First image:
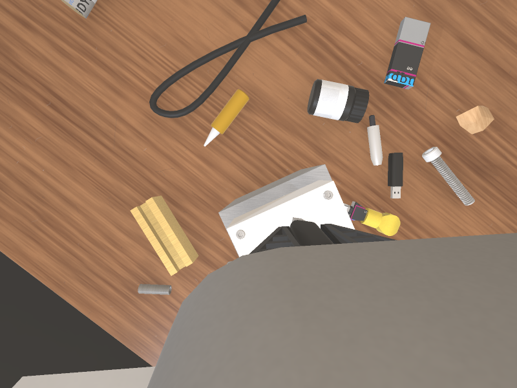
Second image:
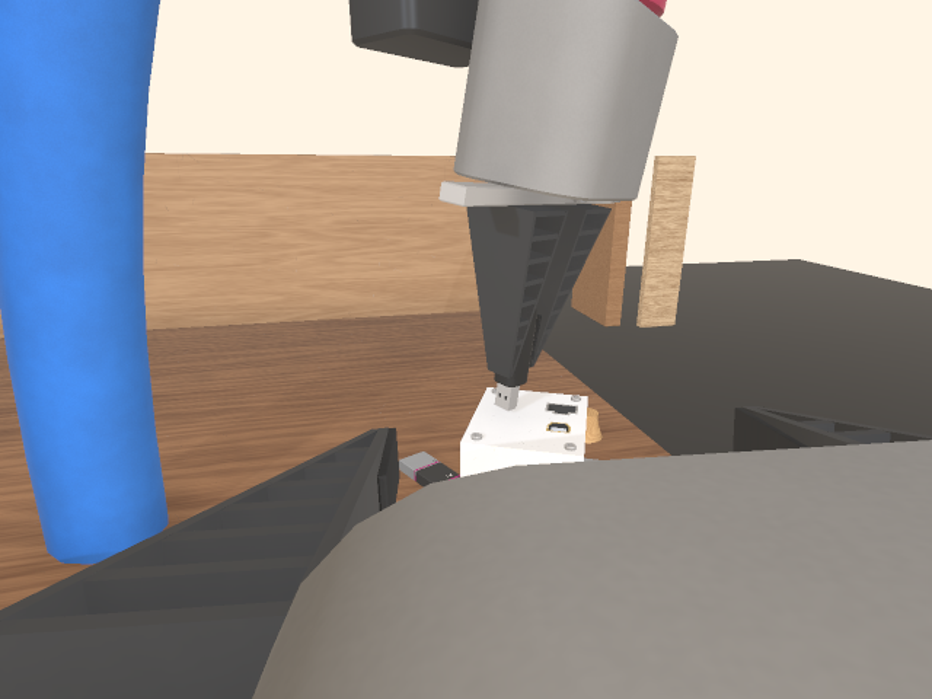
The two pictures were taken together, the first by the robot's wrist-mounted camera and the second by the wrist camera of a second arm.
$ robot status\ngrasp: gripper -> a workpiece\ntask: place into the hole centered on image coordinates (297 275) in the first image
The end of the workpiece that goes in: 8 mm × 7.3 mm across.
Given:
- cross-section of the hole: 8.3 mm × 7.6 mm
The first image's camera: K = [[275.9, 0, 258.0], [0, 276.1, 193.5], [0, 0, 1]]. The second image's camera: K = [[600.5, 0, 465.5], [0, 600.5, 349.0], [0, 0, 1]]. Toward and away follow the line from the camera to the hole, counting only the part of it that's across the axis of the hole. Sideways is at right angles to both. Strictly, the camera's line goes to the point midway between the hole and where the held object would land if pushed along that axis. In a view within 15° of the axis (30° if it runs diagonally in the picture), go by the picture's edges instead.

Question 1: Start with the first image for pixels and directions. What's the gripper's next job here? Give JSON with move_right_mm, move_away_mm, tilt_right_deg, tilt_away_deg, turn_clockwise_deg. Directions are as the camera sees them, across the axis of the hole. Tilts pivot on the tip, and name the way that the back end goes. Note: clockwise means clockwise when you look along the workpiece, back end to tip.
{"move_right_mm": -11.6, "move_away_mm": 23.7, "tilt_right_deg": 0, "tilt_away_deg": -6, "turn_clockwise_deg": -32}
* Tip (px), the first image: (298, 225)
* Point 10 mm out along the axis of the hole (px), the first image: (299, 282)
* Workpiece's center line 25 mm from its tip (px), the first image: (308, 241)
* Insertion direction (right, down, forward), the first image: [0.02, -0.06, 1.00]
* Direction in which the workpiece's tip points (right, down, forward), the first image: [-0.02, -0.15, 0.99]
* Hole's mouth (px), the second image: (558, 427)
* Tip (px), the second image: (506, 406)
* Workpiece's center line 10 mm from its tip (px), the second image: (509, 385)
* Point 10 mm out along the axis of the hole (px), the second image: (560, 405)
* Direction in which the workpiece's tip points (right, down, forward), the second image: [-0.11, 0.93, 0.34]
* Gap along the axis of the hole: 2.3 mm
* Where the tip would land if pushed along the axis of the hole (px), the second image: (506, 410)
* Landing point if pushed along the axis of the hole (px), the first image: (297, 225)
